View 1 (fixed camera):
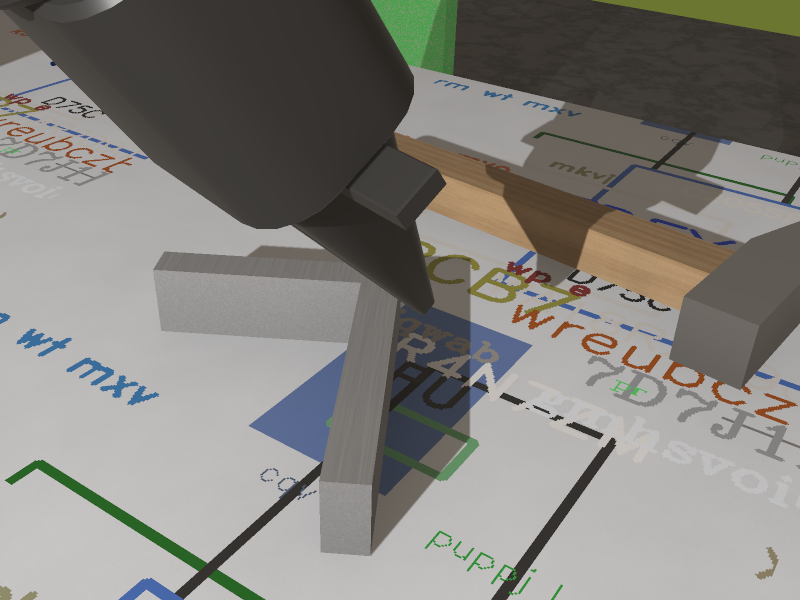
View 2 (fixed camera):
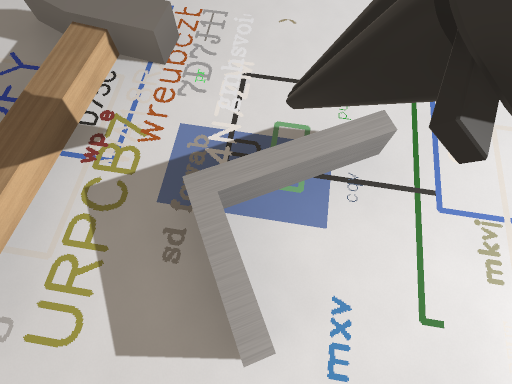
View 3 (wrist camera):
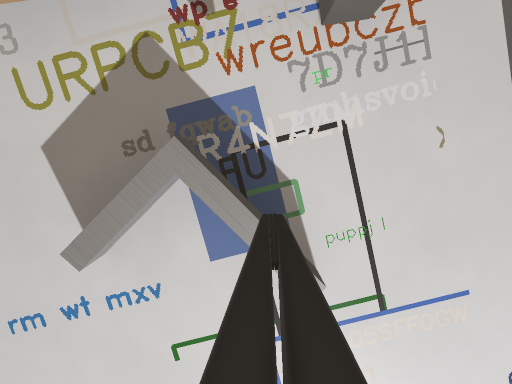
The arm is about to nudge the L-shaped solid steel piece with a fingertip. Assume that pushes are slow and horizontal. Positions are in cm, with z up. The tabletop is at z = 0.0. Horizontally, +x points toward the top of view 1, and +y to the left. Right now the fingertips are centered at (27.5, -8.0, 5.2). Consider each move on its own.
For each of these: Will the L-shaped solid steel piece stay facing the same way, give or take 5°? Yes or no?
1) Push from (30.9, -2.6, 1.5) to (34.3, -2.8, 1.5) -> No
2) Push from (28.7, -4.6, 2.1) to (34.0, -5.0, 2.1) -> Yes
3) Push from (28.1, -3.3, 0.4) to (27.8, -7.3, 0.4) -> No
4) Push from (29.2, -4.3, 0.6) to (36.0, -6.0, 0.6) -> Yes
